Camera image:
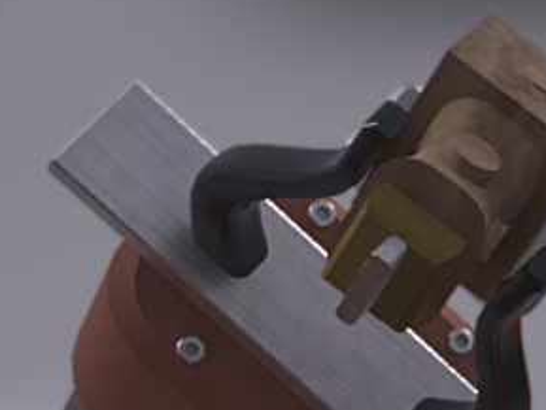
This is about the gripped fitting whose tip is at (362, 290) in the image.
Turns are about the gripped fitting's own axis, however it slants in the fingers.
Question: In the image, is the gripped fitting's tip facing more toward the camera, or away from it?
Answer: Toward
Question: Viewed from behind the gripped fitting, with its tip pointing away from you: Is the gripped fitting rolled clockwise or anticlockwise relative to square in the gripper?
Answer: Clockwise
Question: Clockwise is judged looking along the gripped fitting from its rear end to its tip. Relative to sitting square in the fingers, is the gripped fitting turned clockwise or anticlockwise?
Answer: Clockwise
